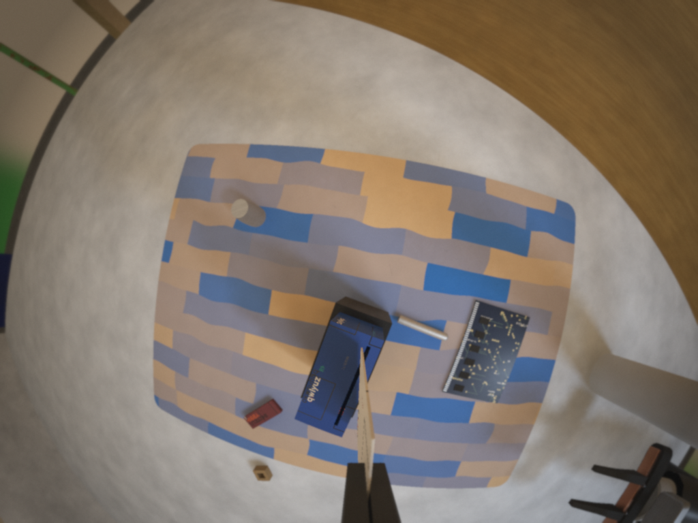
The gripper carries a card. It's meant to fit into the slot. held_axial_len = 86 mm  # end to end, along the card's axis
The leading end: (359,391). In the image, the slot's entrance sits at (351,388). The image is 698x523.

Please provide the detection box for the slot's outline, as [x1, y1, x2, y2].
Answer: [333, 346, 370, 425]
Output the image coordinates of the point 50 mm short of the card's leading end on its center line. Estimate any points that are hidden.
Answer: (362,441)
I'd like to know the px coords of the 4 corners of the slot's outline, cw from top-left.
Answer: (366,346), (370,347), (337,425), (333,424)
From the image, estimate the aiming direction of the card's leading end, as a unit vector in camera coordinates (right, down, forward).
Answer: [0.01, 0.03, 1.00]
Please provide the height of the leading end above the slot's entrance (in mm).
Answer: 1.9 mm
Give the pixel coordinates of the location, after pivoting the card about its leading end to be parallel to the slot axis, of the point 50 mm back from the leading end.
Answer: (351,439)
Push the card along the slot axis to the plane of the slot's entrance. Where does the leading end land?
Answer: (359,390)
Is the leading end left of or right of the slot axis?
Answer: right
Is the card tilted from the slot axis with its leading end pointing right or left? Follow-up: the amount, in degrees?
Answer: left, 5.2°
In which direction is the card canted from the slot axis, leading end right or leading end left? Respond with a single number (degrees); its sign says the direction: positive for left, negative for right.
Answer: 5.2
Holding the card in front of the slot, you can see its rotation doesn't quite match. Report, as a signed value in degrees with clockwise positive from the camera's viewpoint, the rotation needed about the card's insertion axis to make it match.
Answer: +18.5 degrees
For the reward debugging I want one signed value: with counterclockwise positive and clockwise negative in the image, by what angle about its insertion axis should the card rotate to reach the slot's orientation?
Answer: -18.5°
